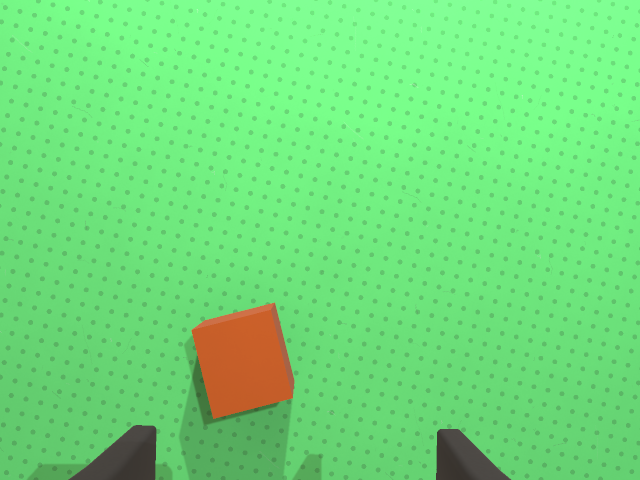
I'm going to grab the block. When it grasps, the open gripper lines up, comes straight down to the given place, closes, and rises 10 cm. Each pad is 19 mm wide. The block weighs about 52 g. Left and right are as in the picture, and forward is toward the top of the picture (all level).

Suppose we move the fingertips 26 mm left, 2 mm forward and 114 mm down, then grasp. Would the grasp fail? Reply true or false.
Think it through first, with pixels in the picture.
Open fingertips: [175, 360] and [333, 363]
Their height above the table: 12 mm
Way in: clear.
The fingers overlap it by 19 mm from their tips.
Width at the pads: 45 mm
Once gripped, the pads press on it about 10° from head-on.
Weight: about 52 g
Center of mass: [246, 356], 3 mm horizontally from the middle of where it's gripped
The pads can hold that.
Answer: false

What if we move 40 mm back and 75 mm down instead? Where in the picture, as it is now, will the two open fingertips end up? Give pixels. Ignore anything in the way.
[207, 473] and [393, 475]

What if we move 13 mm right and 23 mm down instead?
[213, 428] and [455, 431]

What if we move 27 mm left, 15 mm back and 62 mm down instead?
[137, 430] and [335, 432]

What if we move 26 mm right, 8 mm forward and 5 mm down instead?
[243, 422] and [511, 425]

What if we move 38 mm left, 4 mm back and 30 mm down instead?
[74, 432] and [310, 435]

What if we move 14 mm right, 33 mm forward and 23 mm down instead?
[215, 333] and [457, 337]

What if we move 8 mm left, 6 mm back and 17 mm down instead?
[148, 453] and [399, 456]
